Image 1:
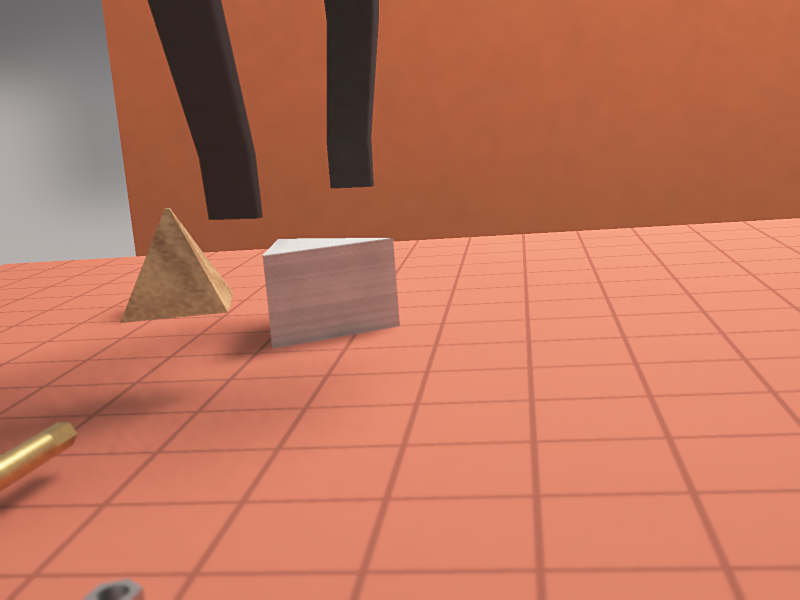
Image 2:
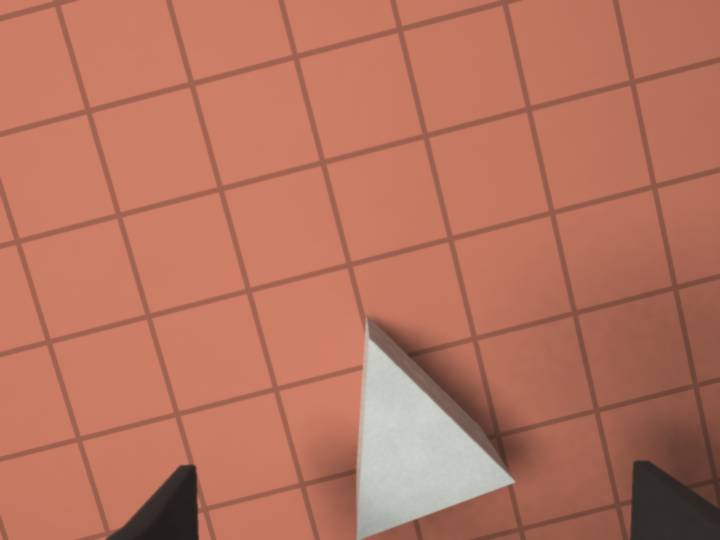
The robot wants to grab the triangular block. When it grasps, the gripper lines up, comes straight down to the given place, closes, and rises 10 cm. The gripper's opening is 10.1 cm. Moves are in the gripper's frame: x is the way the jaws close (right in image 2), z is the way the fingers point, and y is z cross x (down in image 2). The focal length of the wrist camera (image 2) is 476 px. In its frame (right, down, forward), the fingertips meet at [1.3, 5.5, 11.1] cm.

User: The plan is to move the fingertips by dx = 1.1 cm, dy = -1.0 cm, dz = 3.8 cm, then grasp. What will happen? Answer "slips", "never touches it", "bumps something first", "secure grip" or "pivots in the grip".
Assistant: secure grip
